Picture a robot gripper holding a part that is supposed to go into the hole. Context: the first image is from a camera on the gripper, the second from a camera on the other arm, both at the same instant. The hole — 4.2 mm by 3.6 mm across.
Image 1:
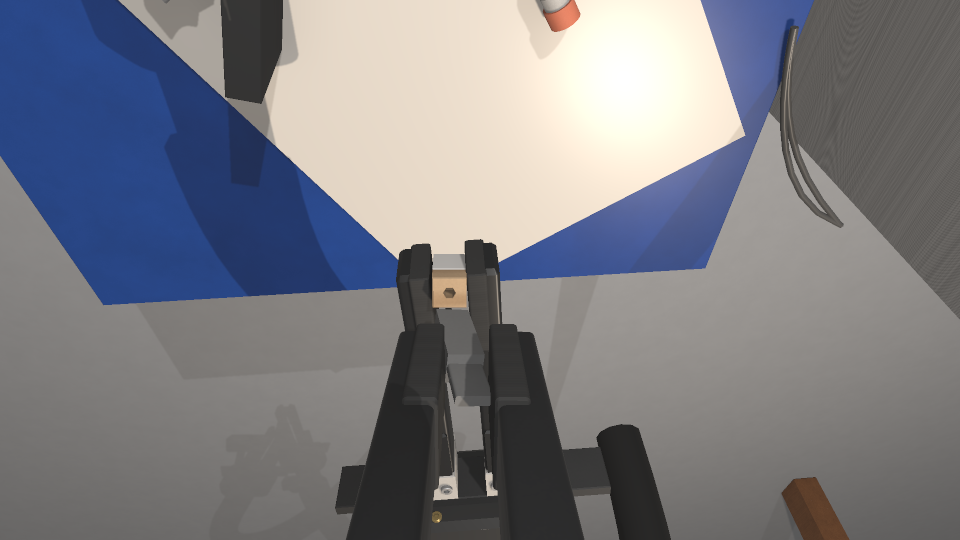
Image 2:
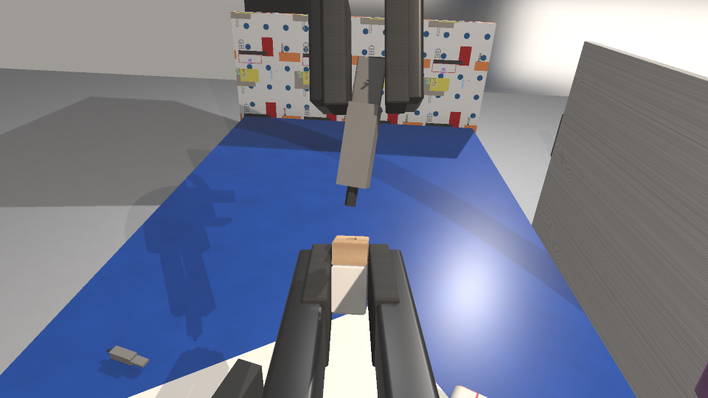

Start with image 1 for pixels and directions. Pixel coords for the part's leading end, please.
(447, 312)
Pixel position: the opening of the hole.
(449, 293)
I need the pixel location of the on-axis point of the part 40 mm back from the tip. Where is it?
(469, 385)
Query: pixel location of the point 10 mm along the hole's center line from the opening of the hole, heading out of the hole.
(449, 306)
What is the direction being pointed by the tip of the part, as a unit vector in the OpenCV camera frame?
[-0.18, -0.37, 0.91]
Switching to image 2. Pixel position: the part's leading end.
(350, 205)
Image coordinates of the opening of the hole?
(351, 238)
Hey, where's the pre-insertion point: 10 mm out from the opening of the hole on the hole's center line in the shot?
(351, 208)
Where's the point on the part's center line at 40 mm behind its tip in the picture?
(369, 80)
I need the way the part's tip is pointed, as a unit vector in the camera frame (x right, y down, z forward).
[-0.15, 0.98, 0.11]
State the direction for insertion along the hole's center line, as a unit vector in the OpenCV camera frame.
[-0.02, 1.00, 0.08]
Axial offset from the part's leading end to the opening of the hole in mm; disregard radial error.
11 mm
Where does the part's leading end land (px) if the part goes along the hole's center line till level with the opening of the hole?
(349, 239)
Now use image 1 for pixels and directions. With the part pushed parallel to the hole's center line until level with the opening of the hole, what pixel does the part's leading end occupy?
(447, 297)
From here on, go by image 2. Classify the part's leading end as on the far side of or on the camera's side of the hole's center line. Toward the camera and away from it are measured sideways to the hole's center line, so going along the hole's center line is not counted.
Camera's side
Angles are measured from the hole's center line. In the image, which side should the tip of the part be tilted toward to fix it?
Right
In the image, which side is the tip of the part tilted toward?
Left
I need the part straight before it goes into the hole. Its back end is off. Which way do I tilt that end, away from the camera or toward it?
Away from the camera.
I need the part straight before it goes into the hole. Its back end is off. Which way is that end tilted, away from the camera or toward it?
Toward the camera.
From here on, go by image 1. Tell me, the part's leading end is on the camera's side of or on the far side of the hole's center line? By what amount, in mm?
Far side, 2 mm
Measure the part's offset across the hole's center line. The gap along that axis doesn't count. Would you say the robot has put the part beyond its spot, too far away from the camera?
Yes
